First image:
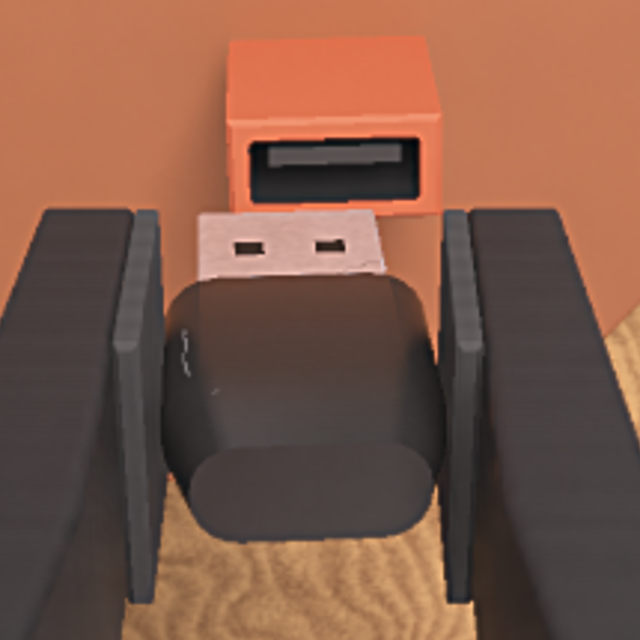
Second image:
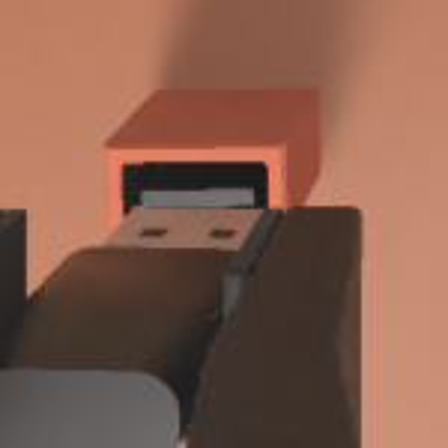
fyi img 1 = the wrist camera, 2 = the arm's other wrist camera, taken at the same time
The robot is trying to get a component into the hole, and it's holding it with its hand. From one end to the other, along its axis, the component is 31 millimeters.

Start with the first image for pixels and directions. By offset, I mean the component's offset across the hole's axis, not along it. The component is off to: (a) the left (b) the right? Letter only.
a
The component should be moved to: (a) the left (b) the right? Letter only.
b
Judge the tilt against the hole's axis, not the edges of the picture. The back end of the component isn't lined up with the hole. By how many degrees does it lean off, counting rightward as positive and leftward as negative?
+2°
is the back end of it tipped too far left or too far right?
right
